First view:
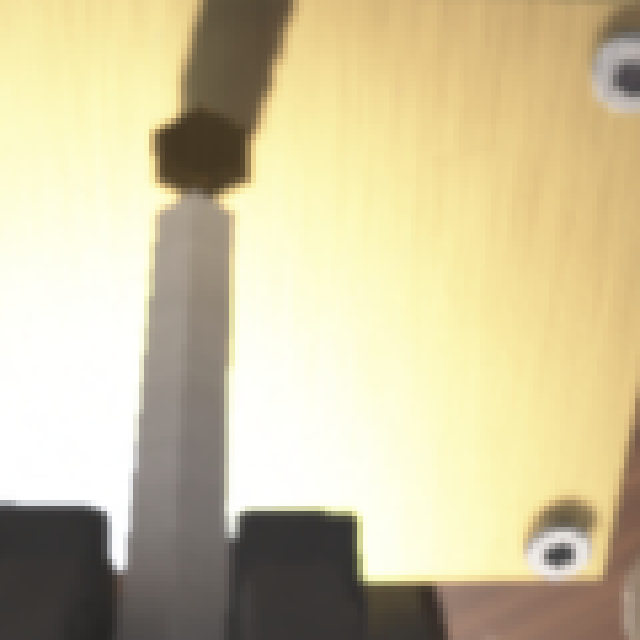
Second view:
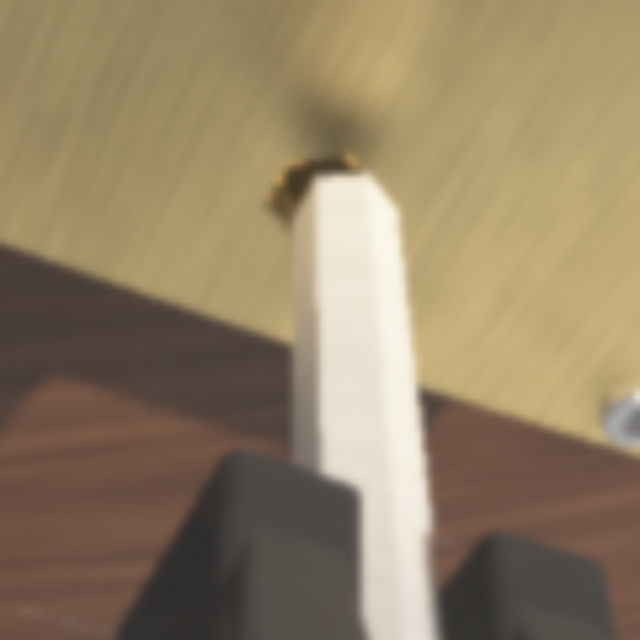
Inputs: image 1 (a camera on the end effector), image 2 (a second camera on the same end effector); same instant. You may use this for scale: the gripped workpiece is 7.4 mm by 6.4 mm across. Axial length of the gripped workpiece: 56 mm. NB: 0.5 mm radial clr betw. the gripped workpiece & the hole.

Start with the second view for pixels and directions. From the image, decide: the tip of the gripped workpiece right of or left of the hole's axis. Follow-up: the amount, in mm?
Right, 1.6 mm
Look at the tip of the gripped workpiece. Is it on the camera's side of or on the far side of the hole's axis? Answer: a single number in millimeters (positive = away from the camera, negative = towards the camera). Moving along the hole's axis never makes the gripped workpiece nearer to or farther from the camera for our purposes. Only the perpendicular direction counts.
-2.9
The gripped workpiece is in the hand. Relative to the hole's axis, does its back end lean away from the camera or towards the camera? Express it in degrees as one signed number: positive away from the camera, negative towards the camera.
-6
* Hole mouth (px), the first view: [202, 158]
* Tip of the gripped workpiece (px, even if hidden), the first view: [195, 226]
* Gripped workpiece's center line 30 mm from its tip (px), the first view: [179, 513]
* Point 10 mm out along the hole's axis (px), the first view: [193, 222]
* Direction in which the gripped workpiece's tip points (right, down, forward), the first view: [-0.02, -0.62, 0.79]
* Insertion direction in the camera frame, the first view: [0.01, -0.53, 0.85]
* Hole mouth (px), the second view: [323, 202]
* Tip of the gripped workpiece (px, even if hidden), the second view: [345, 211]
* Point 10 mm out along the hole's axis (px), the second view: [323, 286]
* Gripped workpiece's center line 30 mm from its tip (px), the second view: [359, 485]
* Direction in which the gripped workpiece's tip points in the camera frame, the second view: [-0.01, -0.45, 0.89]
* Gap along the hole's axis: 5.0 mm
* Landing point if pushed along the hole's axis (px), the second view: [344, 171]
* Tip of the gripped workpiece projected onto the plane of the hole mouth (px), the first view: [199, 194]
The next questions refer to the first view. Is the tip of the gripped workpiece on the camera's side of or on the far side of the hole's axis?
Far side
